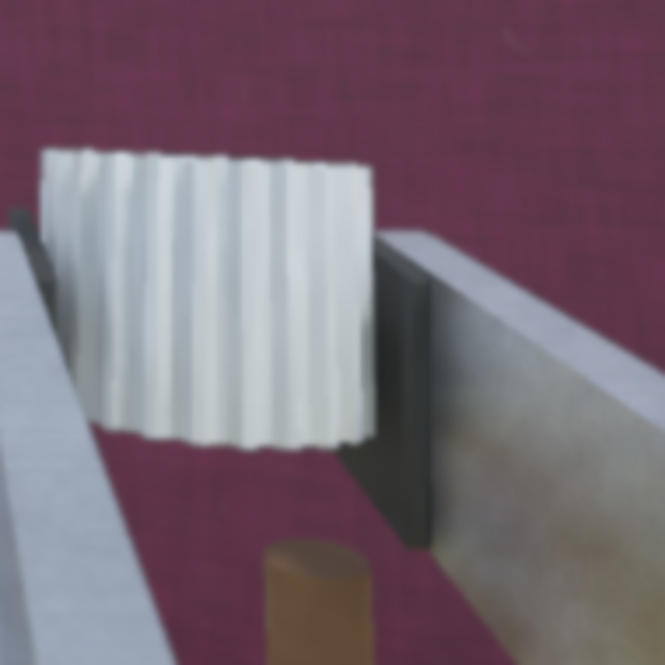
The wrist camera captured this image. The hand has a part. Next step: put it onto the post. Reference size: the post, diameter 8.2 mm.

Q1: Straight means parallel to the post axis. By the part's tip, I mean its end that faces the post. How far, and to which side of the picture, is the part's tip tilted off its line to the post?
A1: 2° to the left

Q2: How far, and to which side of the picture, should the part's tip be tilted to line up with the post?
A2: 2° to the right

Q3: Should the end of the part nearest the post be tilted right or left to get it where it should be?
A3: right

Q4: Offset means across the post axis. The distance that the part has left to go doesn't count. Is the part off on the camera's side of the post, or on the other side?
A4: the other side

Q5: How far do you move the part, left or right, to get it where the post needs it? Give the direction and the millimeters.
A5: 9.0 mm right

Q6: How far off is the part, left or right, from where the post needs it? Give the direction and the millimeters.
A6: 9.0 mm left

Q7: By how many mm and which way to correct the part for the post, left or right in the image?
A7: 9.0 mm right

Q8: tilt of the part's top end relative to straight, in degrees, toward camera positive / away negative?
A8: -6°
